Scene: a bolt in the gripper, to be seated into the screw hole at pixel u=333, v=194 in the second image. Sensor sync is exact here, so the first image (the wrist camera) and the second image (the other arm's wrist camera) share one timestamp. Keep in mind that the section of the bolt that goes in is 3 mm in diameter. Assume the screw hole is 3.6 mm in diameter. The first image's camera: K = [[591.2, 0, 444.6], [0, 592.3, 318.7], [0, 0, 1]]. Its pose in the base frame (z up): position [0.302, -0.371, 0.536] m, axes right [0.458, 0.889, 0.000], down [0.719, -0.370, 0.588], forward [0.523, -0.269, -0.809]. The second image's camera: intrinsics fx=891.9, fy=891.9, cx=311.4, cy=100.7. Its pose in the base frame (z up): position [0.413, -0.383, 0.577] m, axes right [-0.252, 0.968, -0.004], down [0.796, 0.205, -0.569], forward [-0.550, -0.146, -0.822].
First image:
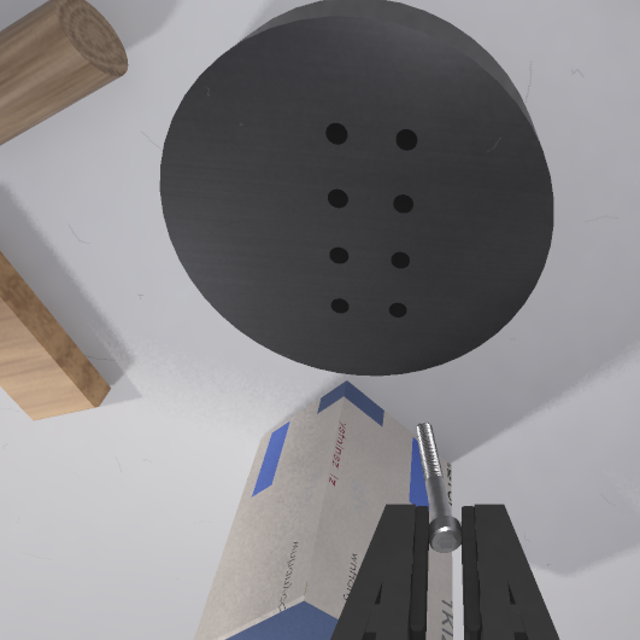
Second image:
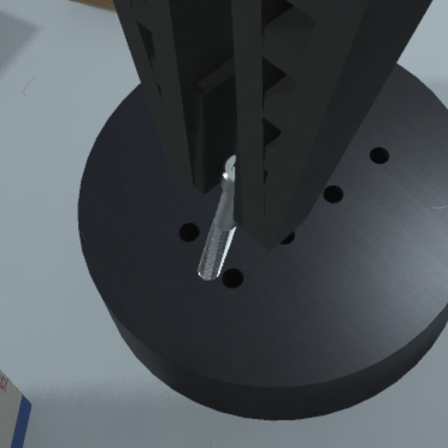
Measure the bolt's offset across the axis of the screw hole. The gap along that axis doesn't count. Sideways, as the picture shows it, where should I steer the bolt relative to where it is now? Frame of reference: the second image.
Further right
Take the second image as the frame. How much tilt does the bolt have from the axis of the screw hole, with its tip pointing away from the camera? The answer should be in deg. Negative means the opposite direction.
-1
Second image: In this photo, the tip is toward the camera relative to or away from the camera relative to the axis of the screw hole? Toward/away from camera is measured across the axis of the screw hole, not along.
Toward
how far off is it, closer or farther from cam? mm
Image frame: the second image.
closer, 23.8 mm
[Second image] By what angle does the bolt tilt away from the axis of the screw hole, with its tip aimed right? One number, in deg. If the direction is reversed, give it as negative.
-14
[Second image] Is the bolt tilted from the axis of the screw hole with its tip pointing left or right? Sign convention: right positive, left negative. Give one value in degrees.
-14
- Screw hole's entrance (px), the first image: x=403, y=204
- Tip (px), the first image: x=423, y=428
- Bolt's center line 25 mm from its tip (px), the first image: x=445, y=534
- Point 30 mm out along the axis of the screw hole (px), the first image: x=390, y=298
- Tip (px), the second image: x=208, y=271
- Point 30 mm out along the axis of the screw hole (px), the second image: x=336, y=96
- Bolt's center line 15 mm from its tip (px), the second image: x=226, y=217
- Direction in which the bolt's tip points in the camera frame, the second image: [-0.24, 0.59, 0.77]
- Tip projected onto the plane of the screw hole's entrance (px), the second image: x=223, y=334
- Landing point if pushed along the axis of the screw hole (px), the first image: x=427, y=341
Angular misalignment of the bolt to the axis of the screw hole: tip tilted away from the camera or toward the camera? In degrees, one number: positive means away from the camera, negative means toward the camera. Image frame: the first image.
12
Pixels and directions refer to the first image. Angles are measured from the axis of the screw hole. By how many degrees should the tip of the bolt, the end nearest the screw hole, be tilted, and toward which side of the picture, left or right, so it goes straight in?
8° to the right
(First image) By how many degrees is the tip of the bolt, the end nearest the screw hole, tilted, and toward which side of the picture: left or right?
8° to the left
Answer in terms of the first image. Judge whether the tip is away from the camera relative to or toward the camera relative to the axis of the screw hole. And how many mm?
Away, 30.4 mm
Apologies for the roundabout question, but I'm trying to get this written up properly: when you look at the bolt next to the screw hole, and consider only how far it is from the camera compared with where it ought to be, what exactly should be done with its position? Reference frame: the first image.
Move it closer to the camera
